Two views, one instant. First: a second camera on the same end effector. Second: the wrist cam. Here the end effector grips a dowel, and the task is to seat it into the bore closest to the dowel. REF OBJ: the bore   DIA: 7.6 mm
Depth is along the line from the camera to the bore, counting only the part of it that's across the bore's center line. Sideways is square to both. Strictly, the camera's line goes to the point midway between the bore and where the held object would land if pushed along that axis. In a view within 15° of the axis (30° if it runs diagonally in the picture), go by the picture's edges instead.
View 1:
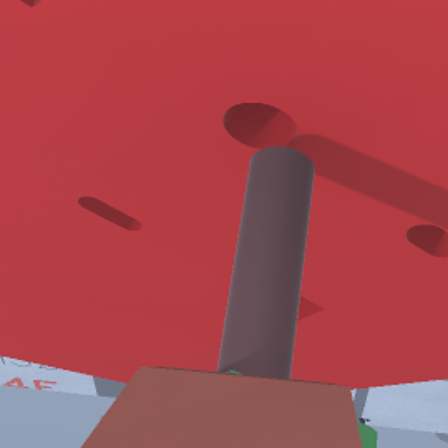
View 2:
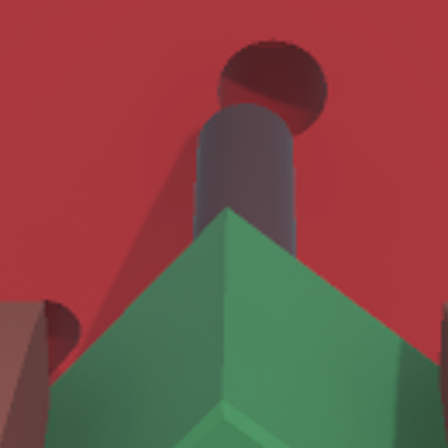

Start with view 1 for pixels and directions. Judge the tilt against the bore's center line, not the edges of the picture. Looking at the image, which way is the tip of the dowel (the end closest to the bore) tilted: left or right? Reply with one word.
left
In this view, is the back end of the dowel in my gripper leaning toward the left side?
No
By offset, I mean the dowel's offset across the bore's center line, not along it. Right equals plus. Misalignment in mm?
3 mm
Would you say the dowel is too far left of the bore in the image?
No
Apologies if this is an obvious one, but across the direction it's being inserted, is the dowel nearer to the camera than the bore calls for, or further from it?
further
